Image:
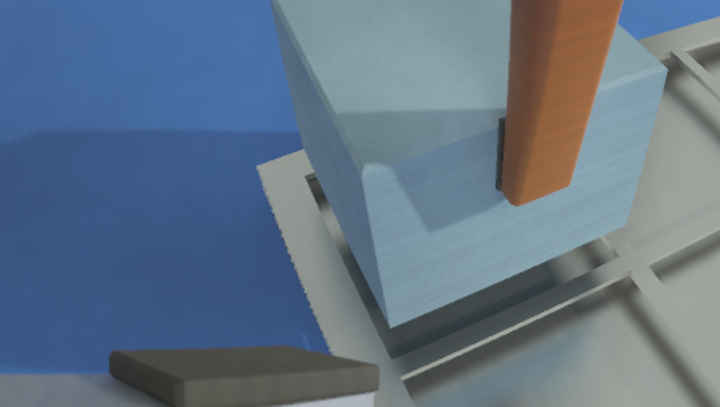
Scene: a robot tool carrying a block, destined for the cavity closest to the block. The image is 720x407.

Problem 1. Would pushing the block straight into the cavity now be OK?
Yes. It's lined up and straight, so guide it straight in.
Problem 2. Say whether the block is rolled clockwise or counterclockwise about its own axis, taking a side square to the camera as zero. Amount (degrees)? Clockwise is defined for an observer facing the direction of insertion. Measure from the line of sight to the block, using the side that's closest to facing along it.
25.1° counterclockwise
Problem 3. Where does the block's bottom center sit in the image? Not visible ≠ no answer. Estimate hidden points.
(455, 185)
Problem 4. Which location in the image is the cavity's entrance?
(453, 214)
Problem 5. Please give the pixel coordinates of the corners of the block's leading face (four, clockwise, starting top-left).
(307, 149), (502, 83), (620, 226), (393, 325)
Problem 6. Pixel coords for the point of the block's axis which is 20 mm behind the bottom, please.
(454, 123)
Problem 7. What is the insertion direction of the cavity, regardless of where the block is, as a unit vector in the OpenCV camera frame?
[-0.04, 0.65, 0.76]
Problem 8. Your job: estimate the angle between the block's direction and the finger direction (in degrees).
0.4
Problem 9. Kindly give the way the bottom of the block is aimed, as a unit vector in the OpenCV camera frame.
[-0.04, 0.65, 0.76]
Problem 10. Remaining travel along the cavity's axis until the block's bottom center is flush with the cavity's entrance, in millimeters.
11.6 mm
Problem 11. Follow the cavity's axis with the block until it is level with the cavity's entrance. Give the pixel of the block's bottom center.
(456, 216)
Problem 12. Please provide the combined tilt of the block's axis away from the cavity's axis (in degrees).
0.3
